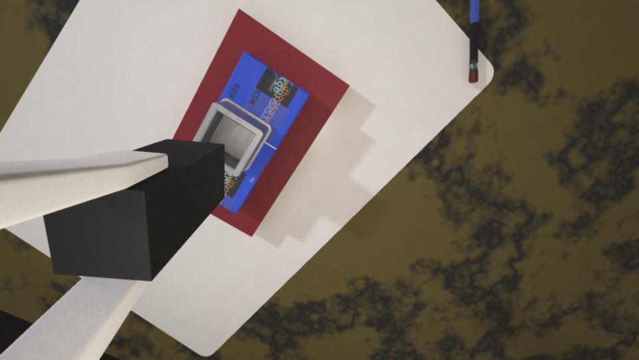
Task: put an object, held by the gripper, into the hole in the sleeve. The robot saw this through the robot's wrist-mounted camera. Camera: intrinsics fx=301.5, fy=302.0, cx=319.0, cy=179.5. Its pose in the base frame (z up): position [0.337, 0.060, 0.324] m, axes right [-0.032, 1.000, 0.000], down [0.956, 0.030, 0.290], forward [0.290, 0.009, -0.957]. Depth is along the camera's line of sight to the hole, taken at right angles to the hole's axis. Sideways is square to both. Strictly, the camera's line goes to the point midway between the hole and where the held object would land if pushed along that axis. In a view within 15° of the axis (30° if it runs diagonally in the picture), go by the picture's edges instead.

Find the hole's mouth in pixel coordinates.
[225, 141]
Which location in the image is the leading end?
[196, 168]
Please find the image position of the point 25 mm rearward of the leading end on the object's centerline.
[174, 183]
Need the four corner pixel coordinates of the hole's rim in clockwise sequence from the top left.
[216, 111], [254, 134], [234, 169], [197, 147]
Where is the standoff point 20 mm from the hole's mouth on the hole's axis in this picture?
[217, 146]
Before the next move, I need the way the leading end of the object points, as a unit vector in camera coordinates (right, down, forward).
[0.00, -0.29, 0.96]
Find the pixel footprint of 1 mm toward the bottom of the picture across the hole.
1.4
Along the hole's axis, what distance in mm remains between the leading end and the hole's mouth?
71.6 mm
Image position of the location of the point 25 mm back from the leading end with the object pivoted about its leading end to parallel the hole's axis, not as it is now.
[174, 183]
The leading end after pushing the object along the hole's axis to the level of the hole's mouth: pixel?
[234, 144]
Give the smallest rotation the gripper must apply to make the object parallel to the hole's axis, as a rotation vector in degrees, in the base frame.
[0, 0, 0]
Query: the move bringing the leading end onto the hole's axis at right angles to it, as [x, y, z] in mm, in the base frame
[-2.2, -6.0, 0.0]
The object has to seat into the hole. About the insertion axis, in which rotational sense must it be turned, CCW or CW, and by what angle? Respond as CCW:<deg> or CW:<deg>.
CW:28
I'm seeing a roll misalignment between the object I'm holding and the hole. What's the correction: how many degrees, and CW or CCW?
28° CW
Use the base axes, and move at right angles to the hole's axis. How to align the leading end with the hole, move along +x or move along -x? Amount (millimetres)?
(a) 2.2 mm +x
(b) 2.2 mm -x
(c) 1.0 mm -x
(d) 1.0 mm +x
b
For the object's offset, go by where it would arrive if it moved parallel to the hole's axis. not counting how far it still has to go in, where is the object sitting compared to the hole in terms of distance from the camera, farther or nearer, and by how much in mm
nearer, 3.9 mm
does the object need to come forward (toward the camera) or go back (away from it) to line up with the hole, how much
back, 3.9 mm
